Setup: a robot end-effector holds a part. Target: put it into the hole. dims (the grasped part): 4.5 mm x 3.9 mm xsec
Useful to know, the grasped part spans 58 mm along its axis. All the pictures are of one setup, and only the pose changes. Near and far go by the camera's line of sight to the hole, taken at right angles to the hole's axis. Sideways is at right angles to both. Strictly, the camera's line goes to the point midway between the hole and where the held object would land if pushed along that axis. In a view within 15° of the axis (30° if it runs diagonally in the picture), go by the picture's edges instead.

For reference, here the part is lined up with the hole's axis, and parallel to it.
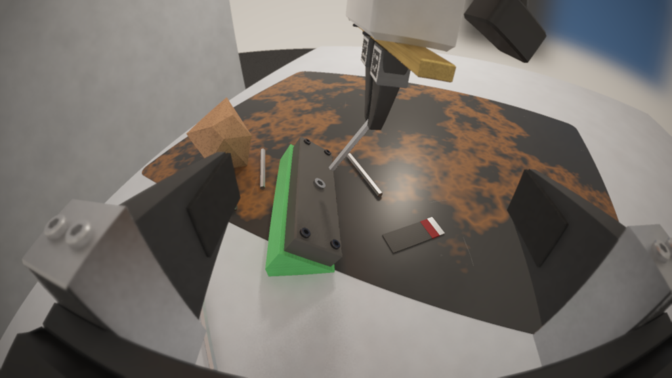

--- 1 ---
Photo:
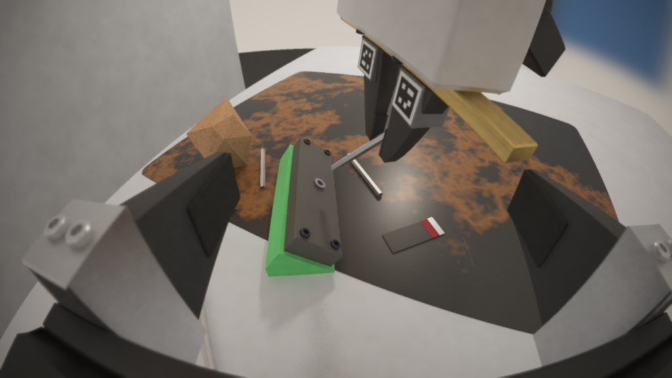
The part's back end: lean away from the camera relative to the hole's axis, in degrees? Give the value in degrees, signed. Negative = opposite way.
-25.3
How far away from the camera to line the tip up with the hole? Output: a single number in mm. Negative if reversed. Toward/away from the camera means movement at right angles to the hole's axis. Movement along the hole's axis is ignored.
3.5
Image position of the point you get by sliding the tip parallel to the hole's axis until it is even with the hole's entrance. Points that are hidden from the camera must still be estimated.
(319, 185)
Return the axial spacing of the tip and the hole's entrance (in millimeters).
16.4

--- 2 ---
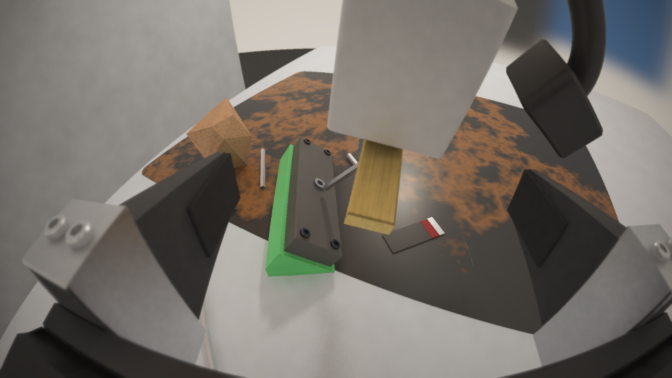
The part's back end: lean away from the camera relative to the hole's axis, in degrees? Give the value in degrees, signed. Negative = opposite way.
-18.9
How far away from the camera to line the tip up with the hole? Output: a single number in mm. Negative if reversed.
5.4
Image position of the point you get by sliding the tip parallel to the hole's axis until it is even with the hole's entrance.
(323, 190)
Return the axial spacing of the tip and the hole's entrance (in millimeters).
2.7

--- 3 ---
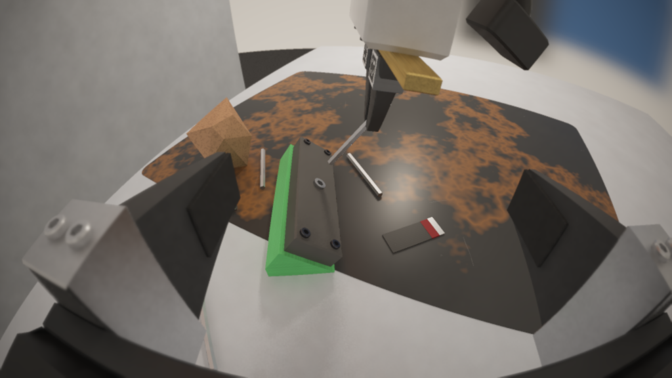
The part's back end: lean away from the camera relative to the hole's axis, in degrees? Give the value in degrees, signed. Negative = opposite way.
-7.1
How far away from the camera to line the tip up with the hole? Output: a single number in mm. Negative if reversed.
-8.8
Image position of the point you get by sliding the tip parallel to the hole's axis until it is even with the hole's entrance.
(320, 174)
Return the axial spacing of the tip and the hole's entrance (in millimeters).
11.7
